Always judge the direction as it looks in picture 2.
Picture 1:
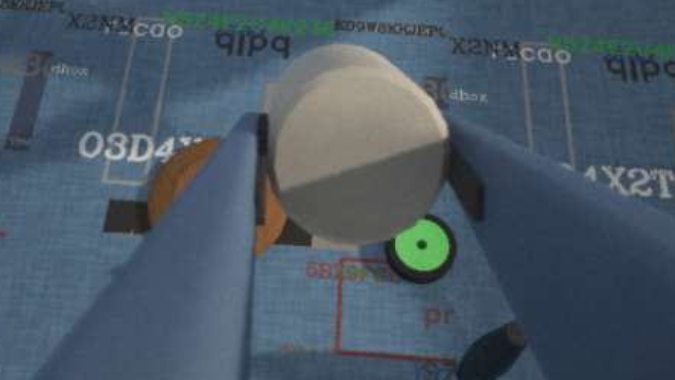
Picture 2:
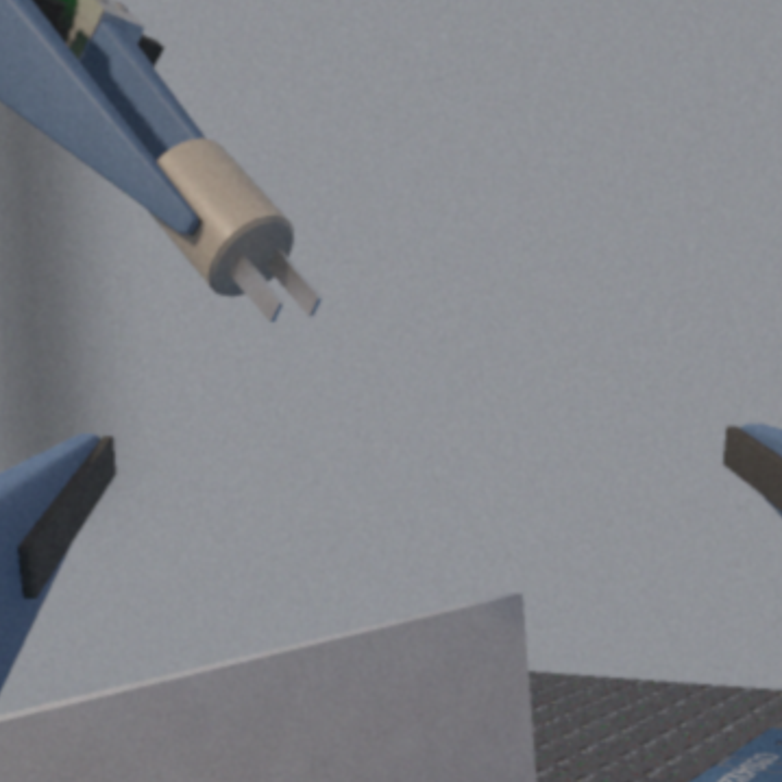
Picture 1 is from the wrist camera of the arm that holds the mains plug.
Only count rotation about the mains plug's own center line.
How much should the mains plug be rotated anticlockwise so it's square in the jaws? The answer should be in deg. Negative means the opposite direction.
-15
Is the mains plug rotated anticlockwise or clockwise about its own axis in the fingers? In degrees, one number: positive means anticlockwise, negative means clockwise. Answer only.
+15
